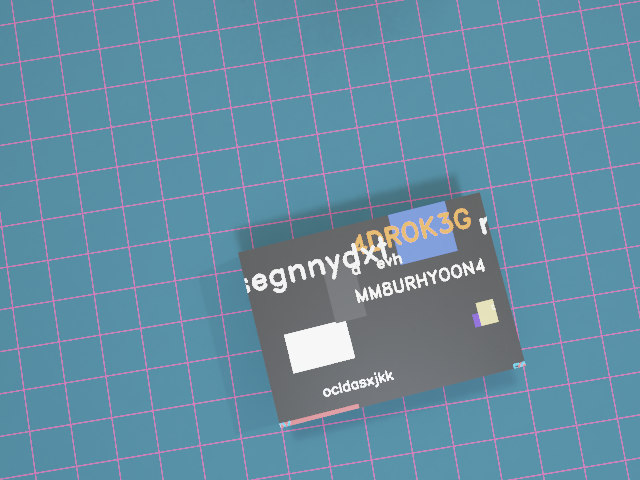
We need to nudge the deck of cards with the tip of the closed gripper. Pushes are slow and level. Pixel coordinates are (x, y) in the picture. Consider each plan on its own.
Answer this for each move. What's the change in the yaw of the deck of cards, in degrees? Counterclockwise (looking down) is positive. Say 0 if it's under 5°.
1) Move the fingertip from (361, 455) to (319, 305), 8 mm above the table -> -37
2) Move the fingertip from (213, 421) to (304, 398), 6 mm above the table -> 8
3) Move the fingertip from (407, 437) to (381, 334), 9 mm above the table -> 0
